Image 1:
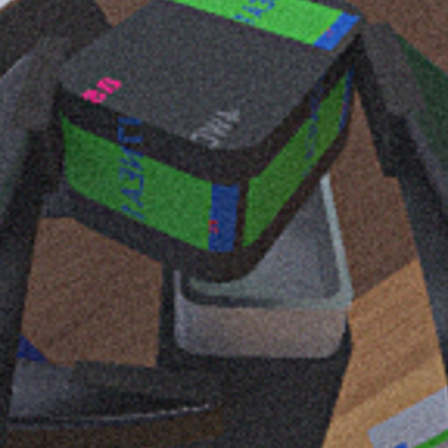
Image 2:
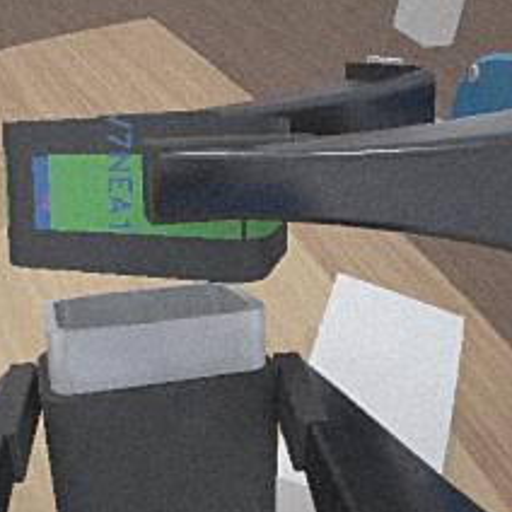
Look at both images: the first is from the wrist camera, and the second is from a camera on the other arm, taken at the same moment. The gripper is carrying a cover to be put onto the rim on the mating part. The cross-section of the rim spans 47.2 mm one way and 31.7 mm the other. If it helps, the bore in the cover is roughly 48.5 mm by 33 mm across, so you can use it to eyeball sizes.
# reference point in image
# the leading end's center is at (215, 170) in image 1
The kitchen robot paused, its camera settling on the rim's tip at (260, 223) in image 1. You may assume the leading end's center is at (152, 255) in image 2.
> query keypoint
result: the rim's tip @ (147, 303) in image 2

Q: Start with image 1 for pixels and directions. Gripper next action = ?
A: Tilt the cover's rear end 3° further from the camera, pivoting on its leading end. Twist it 31° anticlockwise, as seen from its rear end. Move the cover 9.8 mm to the right and 1.3 mm further from the camera. Then push it straight on.
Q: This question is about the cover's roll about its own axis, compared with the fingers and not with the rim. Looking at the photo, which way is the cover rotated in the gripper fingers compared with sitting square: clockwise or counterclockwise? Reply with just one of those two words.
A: clockwise
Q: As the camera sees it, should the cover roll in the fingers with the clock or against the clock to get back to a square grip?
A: against the clock
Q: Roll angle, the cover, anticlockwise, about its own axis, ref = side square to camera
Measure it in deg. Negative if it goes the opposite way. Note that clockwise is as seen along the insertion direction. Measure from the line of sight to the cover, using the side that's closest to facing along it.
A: -28
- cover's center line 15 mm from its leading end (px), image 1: (219, 105)
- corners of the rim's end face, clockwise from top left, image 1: (181, 150), (324, 157), (356, 310), (178, 305)
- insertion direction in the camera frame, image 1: [-0.07, 0.89, 0.46]
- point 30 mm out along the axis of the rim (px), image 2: (136, 169)
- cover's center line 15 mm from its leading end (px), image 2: (151, 182)
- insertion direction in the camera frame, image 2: [0.08, 0.95, 0.29]
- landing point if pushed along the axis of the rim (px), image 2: (156, 314)
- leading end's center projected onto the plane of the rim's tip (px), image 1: (210, 221)
